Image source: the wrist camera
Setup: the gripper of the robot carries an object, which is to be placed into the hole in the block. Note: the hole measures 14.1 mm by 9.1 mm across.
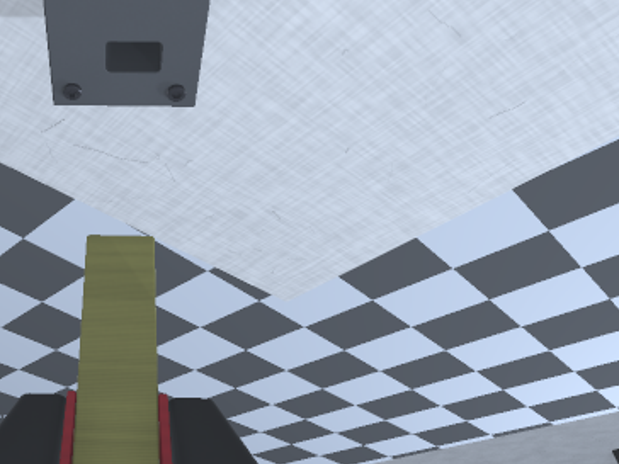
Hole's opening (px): [133, 57]
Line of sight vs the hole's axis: 36 degrees
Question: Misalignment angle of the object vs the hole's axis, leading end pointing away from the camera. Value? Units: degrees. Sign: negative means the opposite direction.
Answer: 0
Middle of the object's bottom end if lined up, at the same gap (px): [132, 253]
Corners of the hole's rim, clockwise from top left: [105, 41], [162, 42], [160, 73], [105, 72]
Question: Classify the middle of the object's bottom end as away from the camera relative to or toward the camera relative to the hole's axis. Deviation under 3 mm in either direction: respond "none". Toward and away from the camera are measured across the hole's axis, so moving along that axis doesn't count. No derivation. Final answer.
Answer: none
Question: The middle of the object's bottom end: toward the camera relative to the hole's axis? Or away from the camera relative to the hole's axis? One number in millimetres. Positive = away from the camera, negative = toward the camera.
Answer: -2
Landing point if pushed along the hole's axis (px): [124, 50]
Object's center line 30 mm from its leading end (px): [117, 401]
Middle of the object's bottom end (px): [120, 245]
